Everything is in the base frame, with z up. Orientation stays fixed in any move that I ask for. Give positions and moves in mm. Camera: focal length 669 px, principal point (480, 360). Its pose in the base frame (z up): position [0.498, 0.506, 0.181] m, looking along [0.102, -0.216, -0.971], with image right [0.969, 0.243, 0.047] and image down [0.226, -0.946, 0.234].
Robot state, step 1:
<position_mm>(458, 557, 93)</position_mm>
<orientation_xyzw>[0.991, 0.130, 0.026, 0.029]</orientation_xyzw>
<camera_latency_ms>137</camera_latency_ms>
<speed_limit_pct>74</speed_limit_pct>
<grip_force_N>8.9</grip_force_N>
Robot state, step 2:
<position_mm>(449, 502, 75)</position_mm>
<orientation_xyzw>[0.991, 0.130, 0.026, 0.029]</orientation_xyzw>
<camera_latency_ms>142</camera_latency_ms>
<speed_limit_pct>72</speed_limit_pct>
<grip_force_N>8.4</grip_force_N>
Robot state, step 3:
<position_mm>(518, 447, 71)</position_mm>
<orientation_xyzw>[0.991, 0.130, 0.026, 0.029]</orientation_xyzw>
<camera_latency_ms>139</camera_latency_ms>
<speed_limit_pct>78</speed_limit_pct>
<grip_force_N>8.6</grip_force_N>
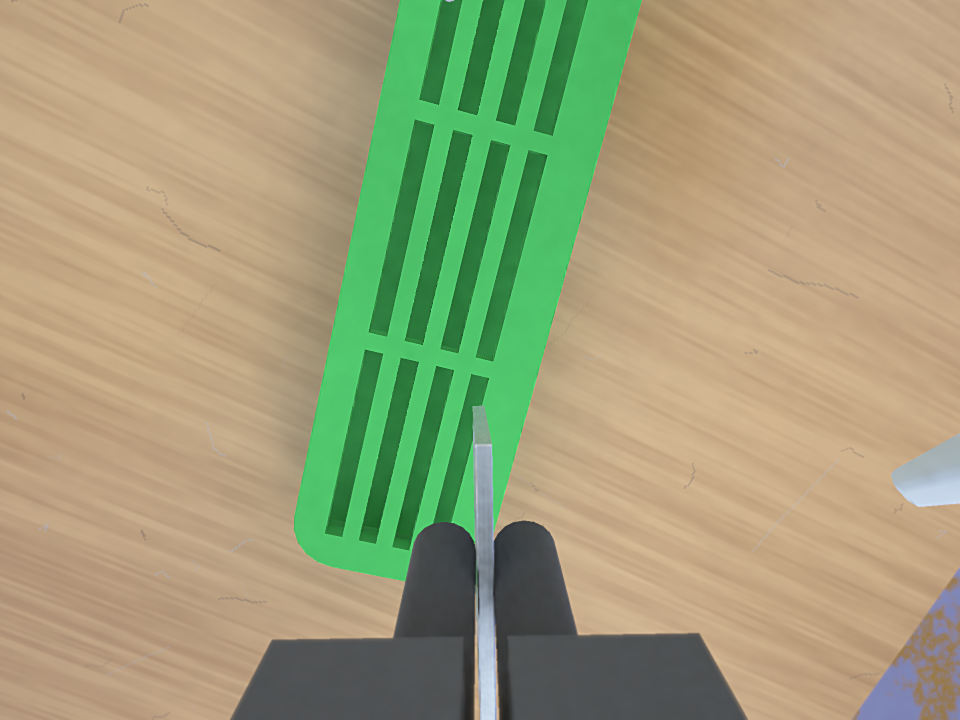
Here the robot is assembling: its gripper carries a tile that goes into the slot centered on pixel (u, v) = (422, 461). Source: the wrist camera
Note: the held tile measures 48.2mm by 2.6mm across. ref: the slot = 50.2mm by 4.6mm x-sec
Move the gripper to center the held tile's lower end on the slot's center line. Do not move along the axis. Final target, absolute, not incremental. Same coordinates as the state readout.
(504, 446, 71)
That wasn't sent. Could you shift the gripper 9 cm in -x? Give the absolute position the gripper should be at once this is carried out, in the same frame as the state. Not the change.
(428, 447, 71)
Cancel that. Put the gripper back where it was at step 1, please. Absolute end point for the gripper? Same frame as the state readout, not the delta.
(458, 557, 93)
